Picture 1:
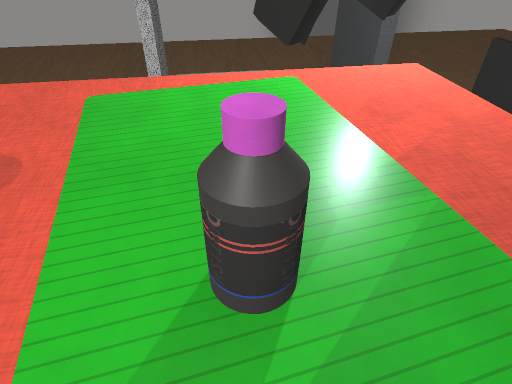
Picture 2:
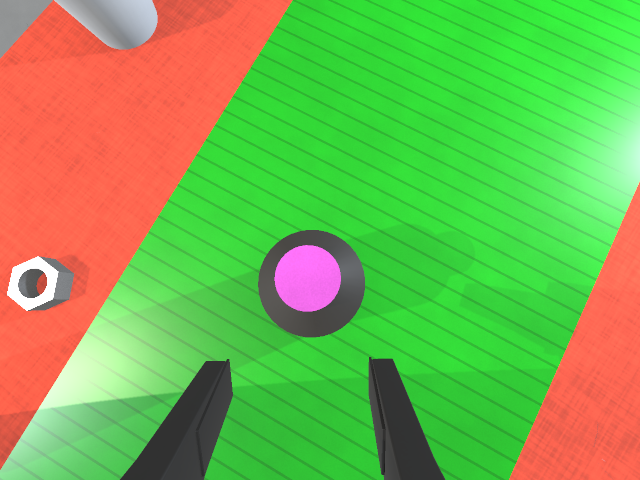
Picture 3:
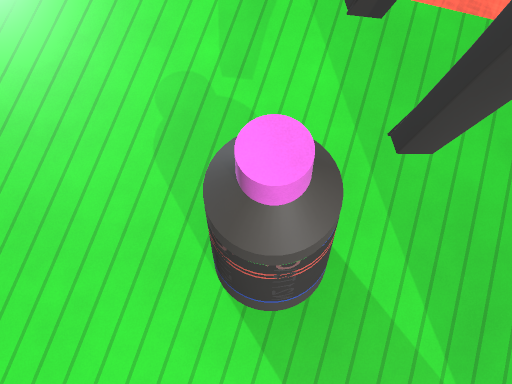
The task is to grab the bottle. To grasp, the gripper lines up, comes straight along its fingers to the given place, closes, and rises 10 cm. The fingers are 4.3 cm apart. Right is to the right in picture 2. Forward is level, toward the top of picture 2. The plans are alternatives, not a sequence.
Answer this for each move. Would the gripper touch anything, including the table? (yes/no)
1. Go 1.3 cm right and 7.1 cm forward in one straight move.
no
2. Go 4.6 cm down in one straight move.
no
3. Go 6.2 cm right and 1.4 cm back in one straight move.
no
